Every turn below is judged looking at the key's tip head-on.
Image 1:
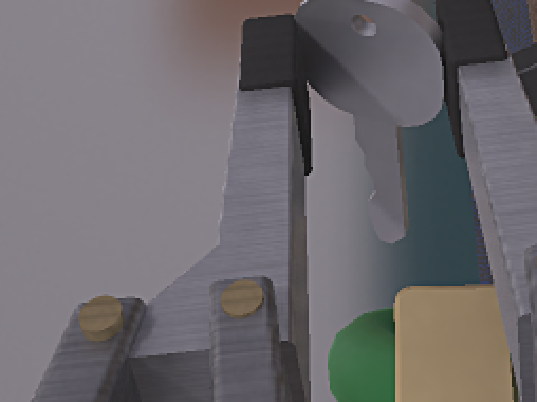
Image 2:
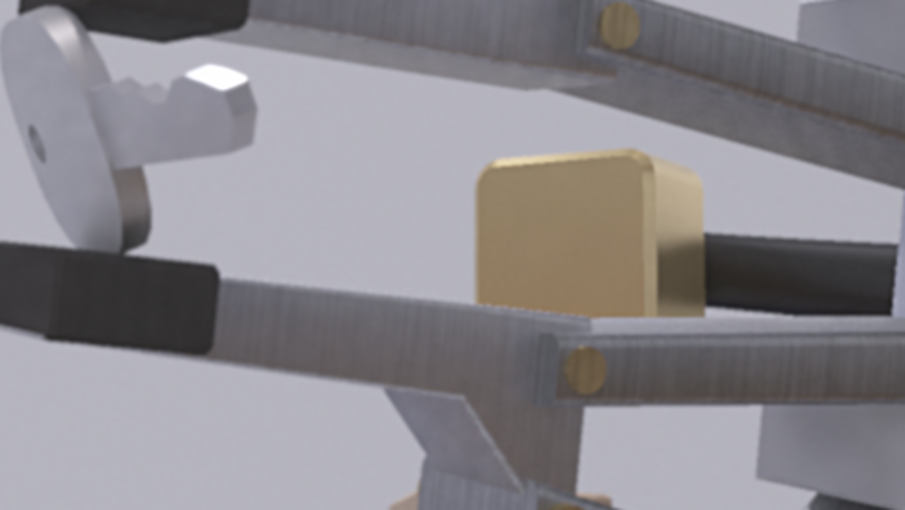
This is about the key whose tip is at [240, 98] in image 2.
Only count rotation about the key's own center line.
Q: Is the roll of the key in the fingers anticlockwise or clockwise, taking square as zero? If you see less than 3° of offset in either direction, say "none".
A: Anticlockwise
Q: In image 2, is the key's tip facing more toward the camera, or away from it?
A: Toward
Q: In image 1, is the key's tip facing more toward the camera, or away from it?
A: Away
